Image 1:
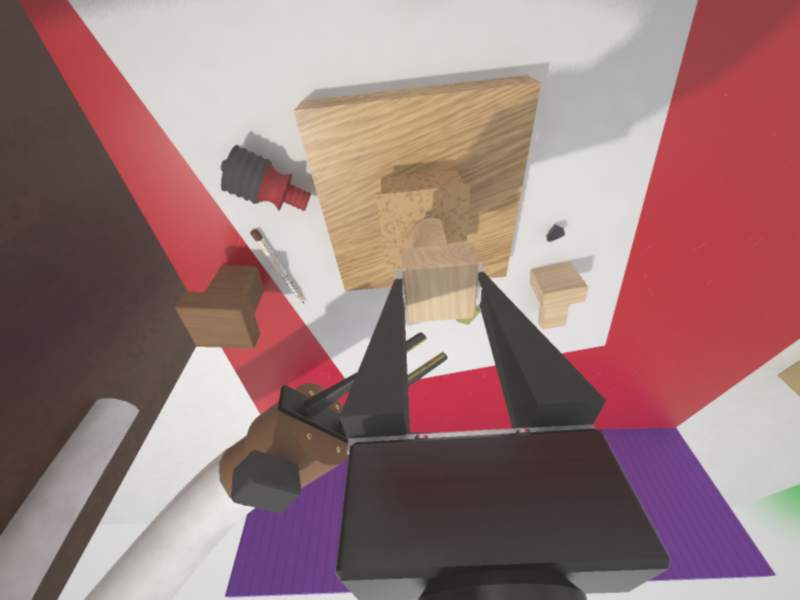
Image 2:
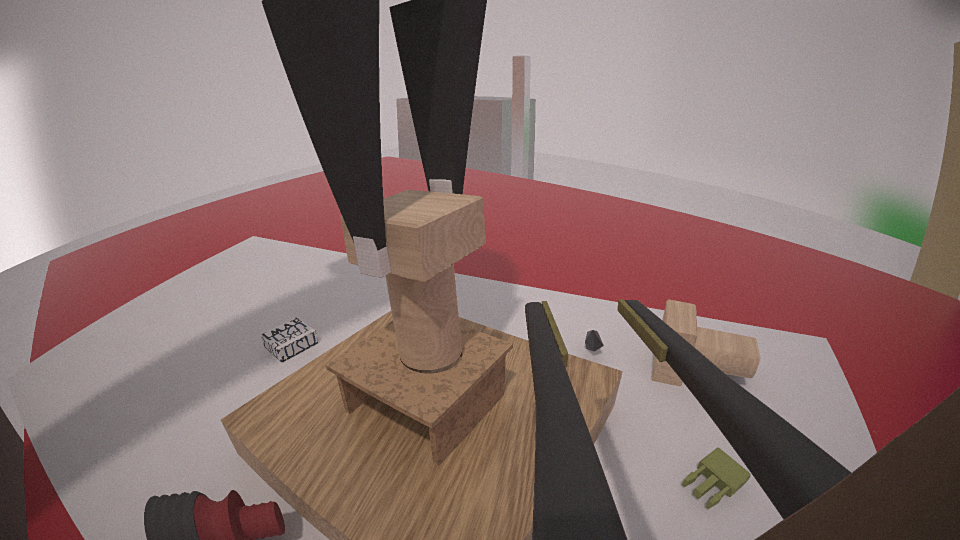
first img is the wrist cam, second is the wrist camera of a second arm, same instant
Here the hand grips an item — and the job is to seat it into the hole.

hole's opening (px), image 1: (430, 234)
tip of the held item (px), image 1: (430, 235)
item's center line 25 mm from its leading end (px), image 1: (433, 252)
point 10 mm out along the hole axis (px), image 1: (431, 241)
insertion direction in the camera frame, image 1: [-0.03, -0.69, 0.73]
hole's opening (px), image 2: (431, 353)
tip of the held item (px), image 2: (430, 351)
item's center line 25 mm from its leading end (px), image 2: (424, 306)
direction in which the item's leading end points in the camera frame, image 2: [0.06, 0.91, 0.41]
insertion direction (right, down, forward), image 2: [0.00, 0.90, 0.43]
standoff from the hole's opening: 1.5 mm
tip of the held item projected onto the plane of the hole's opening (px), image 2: (430, 353)
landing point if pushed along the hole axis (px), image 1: (429, 234)
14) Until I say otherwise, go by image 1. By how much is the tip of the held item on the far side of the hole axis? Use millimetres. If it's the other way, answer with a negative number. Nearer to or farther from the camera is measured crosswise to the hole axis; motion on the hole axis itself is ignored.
0.0
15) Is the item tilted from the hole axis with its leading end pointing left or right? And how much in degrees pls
0 deg
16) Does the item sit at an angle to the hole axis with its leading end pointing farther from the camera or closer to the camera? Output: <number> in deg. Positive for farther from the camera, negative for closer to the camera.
+4
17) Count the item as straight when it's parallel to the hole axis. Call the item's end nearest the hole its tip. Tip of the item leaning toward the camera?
No
